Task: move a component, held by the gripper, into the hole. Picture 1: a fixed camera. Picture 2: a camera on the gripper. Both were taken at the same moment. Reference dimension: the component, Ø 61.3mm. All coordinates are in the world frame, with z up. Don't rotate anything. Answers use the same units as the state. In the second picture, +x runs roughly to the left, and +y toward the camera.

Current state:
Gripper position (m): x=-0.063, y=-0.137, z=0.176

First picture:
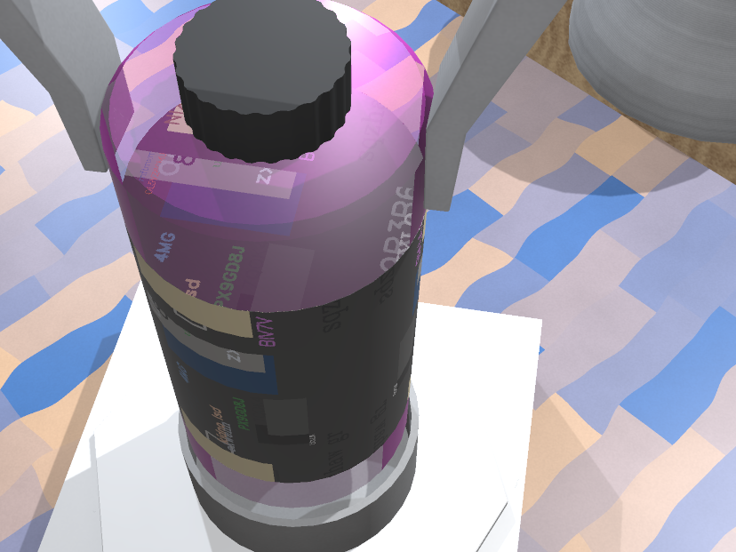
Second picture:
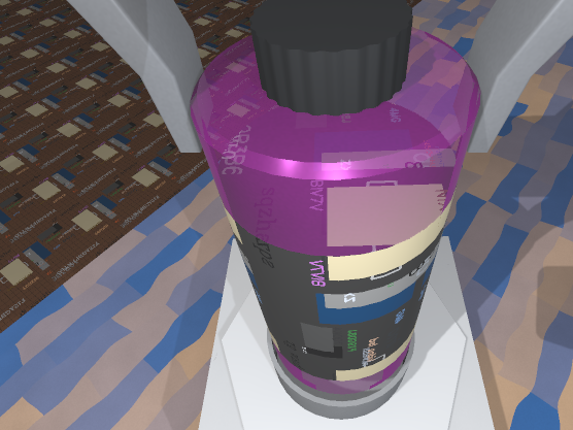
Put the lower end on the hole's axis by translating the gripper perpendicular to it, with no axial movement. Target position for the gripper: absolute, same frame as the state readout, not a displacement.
x=-0.063, y=-0.137, z=0.176
